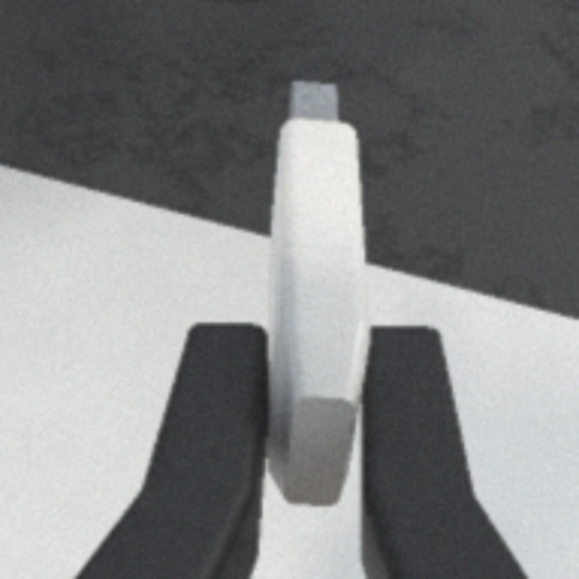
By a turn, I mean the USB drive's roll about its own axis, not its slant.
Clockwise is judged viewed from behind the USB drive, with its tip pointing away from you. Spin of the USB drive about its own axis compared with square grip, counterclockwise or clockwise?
clockwise
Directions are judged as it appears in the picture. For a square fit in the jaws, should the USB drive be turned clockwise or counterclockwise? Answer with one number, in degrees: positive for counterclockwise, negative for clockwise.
5.9
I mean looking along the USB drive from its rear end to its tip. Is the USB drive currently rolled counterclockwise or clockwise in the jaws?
clockwise
